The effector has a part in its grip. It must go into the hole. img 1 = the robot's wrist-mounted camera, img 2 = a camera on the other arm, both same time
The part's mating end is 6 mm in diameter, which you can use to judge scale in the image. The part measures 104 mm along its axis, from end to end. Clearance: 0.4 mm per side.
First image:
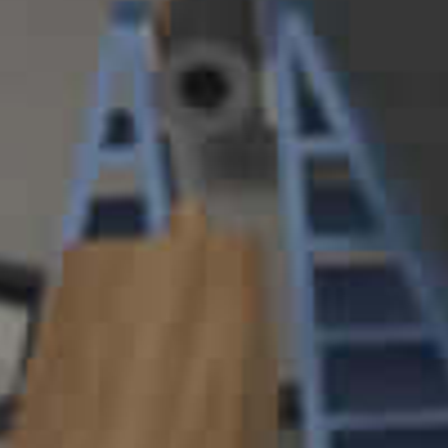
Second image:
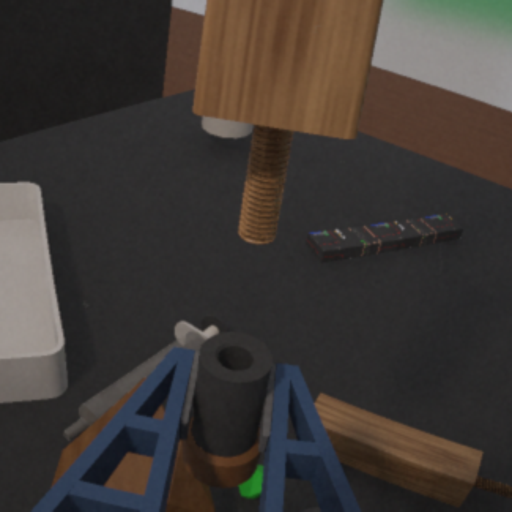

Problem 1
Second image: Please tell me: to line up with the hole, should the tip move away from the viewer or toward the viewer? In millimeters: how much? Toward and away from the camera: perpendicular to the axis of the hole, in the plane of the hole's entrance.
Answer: away, 3 mm
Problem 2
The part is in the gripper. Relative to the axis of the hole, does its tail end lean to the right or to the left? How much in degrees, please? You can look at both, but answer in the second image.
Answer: 0 deg
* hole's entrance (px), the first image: [204, 88]
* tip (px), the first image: [189, 220]
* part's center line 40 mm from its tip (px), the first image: [154, 423]
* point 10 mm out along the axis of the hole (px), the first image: [198, 122]
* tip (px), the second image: [256, 234]
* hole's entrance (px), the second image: [236, 356]
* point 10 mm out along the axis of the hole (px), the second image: [242, 316]
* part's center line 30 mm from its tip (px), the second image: [286, 47]
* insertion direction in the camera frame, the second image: [-0.15, 0.92, 0.36]
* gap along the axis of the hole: 30 mm
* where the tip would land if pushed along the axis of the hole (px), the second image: [235, 368]
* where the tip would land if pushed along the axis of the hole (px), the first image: [209, 111]
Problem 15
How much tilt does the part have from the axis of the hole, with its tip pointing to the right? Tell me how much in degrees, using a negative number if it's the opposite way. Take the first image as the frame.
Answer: 0
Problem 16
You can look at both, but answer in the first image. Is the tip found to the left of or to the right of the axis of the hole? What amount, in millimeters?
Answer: right, 1 mm
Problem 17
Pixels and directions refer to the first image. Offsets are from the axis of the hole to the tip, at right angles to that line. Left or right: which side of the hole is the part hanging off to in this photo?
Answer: right
